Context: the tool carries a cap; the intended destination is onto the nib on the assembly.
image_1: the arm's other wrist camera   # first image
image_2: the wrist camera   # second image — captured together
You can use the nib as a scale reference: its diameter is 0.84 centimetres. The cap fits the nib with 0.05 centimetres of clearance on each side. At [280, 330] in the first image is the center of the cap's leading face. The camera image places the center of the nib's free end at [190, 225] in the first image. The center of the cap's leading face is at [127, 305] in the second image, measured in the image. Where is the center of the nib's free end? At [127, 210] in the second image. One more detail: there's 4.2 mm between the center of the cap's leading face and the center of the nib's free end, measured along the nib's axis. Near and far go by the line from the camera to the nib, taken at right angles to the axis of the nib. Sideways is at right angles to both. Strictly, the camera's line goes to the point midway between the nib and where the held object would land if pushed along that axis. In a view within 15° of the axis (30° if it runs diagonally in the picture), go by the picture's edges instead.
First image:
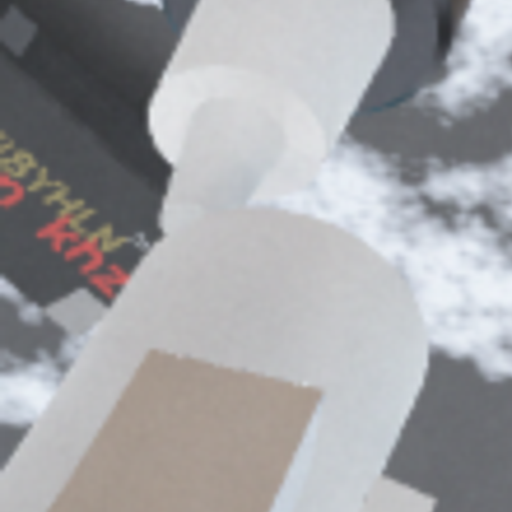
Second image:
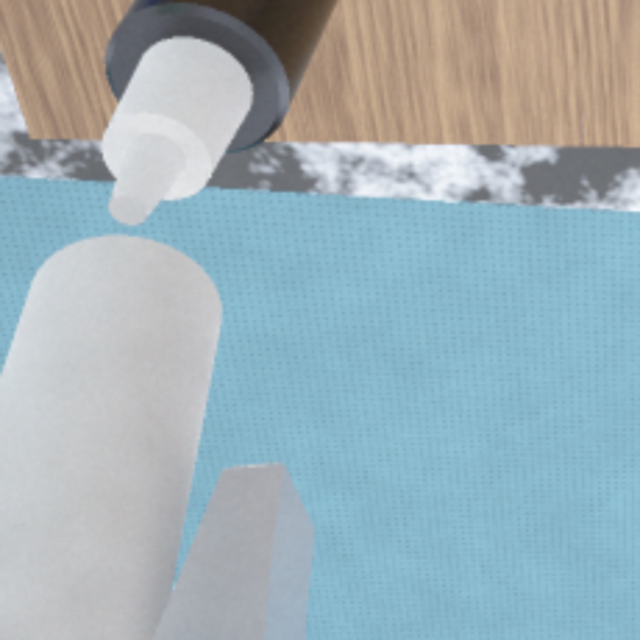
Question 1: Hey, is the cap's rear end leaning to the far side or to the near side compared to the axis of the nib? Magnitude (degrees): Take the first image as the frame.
10° to the near side
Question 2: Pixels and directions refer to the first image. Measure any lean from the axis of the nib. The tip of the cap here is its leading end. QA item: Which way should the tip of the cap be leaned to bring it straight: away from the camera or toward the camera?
The tip should be leaned 10° toward the camera.
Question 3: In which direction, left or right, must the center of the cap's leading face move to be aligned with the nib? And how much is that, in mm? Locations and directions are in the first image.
5 mm left
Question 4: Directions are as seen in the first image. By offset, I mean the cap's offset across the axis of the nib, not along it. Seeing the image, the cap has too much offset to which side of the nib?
The right
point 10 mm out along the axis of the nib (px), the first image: [108, 384]
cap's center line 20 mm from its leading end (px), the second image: [75, 507]
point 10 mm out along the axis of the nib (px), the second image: [77, 303]
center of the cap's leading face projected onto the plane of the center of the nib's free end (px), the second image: [146, 268]
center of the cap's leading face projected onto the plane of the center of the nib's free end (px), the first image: [310, 266]
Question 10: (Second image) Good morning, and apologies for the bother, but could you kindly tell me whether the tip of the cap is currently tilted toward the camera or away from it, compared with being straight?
Away
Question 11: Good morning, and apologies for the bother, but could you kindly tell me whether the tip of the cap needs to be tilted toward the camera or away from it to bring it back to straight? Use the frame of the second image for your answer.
Toward
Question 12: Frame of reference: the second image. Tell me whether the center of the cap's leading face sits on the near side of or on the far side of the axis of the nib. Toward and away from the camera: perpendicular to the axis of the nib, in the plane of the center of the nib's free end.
far side
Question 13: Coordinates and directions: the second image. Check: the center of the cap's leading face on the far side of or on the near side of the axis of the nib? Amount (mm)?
4 mm to the far side
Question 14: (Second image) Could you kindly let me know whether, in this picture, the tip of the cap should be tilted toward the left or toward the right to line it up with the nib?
The tip should be tilted toward the right.
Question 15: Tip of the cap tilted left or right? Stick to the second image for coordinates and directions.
Left
